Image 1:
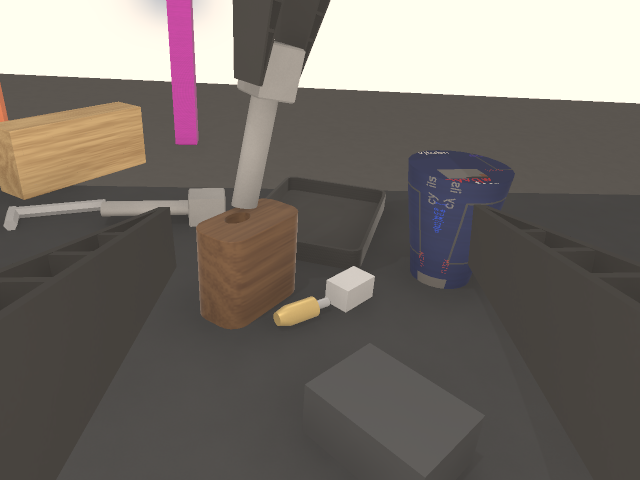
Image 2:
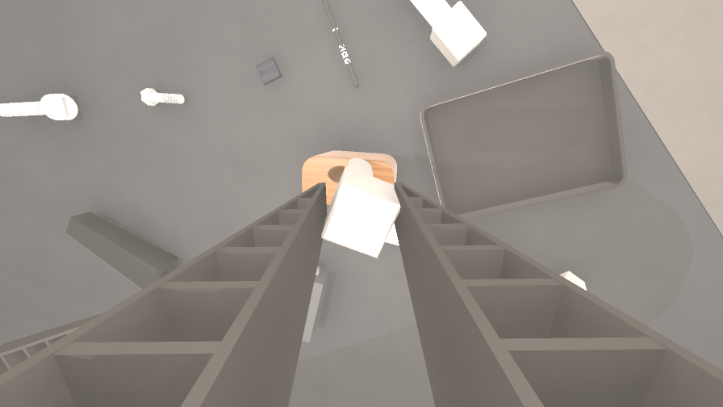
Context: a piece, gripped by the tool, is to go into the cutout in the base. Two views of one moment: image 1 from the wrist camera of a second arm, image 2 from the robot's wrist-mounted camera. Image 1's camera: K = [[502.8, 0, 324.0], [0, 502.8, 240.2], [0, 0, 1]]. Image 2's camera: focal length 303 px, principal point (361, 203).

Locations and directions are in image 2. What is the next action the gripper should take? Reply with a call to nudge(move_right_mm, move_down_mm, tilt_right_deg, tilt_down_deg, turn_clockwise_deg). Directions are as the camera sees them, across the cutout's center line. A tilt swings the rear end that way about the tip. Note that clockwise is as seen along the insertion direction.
nudge(-13.5, 5.9, -9, -6, -19)
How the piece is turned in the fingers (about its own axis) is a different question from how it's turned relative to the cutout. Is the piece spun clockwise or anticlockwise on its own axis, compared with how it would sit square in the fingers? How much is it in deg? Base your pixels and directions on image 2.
Clockwise, 23 degrees
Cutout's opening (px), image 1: (237, 217)
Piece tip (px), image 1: (244, 205)
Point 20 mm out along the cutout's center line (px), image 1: (237, 185)
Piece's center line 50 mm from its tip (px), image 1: (260, 123)
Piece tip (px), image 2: (359, 166)
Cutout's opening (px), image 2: (340, 174)
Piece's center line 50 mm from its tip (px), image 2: (360, 188)
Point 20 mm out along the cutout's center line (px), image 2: (333, 179)
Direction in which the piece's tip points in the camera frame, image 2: [-0.01, -0.34, 0.94]
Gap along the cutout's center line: 2 mm
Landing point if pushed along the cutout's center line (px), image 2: (360, 166)
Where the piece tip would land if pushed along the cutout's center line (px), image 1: (244, 208)
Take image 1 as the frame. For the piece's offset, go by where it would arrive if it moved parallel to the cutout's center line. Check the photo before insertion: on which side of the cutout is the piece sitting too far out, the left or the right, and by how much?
The right, 4 mm
